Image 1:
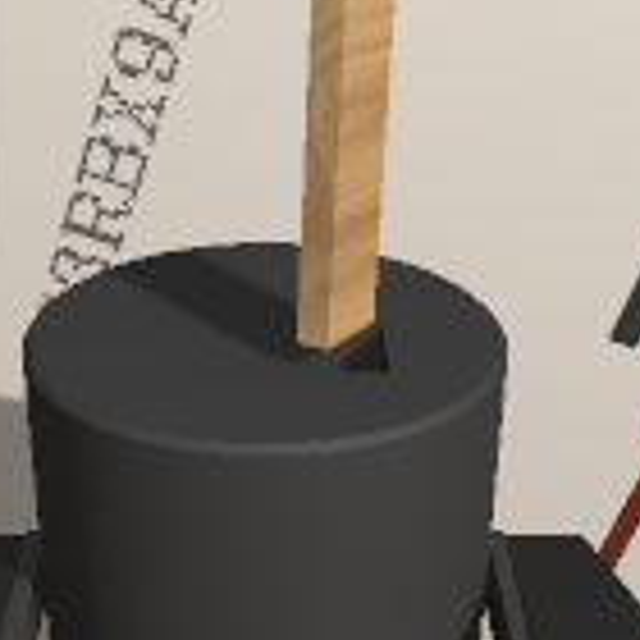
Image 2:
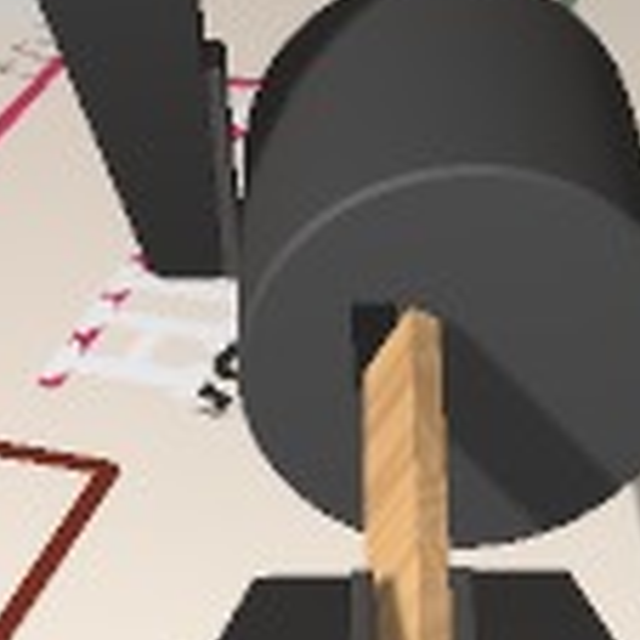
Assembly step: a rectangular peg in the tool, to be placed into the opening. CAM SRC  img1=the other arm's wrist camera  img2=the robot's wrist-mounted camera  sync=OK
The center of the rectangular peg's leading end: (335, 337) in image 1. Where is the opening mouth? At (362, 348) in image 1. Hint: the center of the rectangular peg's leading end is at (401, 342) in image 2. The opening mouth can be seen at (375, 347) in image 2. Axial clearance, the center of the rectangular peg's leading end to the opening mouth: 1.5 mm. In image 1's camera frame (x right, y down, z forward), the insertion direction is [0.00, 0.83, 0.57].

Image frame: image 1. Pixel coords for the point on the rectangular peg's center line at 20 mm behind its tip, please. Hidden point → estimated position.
(350, 56)
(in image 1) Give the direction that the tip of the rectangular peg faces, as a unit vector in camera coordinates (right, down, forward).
[-0.03, 0.87, 0.50]
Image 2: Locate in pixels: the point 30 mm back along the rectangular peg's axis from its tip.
(408, 613)
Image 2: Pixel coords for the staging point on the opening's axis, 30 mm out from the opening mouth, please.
(389, 590)
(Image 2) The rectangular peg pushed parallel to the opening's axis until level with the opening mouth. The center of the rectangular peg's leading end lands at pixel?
(400, 331)
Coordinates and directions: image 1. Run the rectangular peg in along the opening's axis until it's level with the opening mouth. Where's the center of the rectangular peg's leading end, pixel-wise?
(335, 356)
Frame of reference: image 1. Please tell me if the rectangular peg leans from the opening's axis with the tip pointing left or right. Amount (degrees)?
left, 1°
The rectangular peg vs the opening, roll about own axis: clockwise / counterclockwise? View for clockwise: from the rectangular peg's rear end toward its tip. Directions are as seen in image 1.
clockwise
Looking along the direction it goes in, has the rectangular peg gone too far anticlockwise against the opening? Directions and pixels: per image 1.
No
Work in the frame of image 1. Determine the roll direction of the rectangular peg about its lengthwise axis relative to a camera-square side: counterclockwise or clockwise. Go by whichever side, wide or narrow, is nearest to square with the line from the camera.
clockwise
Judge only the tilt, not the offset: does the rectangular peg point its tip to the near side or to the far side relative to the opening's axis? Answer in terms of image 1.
near side
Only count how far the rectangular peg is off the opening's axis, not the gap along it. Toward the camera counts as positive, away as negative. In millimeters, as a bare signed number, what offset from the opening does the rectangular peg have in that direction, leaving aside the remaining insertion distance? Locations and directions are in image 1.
1.5
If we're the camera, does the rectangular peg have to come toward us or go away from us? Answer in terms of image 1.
away from us
